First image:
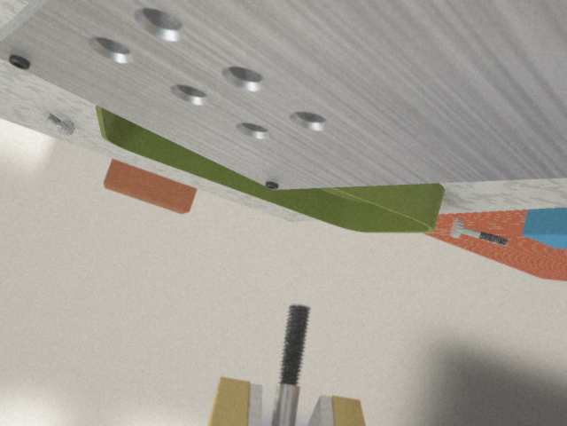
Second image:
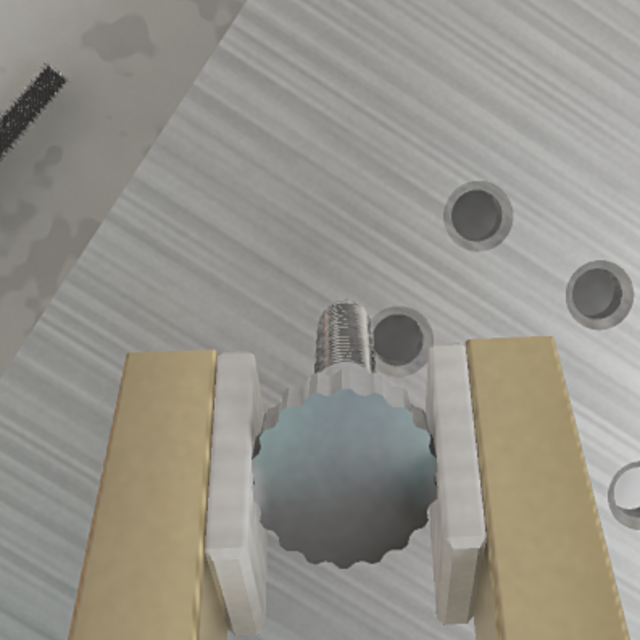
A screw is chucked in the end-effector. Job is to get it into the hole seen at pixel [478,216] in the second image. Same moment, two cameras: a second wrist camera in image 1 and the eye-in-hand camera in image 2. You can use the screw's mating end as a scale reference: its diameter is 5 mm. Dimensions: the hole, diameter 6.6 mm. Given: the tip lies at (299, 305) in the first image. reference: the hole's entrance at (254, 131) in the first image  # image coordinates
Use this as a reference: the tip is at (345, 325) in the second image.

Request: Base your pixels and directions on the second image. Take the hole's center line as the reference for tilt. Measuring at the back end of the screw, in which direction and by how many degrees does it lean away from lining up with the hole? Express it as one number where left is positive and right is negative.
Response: +2.8°
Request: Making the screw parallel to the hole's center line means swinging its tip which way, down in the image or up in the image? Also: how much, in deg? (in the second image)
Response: down, 8.5°
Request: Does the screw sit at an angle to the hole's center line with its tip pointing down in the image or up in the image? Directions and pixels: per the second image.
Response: up
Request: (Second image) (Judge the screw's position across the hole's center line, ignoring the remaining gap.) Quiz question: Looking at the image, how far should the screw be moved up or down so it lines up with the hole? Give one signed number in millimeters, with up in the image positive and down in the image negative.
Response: +7.4 mm
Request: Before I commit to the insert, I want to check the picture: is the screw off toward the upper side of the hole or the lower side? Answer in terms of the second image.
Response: It's off toward the lower side in the picture.
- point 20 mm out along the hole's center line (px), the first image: (233, 210)
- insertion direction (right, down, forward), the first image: [0.23, -0.95, 0.21]
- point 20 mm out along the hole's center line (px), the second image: (509, 227)
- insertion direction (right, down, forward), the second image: [-0.10, -0.02, 1.00]
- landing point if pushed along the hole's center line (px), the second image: (329, 276)
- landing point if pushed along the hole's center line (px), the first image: (336, 144)
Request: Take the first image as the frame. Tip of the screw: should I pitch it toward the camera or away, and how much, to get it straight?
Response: Toward, 8.0°
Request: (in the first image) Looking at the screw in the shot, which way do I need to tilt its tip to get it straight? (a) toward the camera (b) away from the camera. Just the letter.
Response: a
